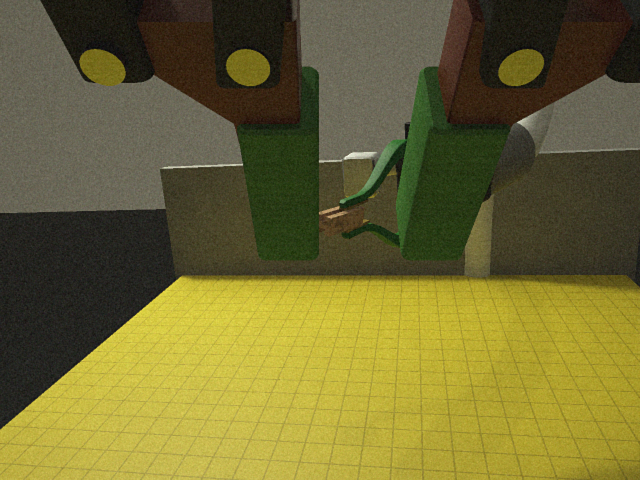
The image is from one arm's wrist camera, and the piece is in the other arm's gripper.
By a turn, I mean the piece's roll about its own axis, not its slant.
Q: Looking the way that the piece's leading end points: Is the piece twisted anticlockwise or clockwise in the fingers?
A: anticlockwise
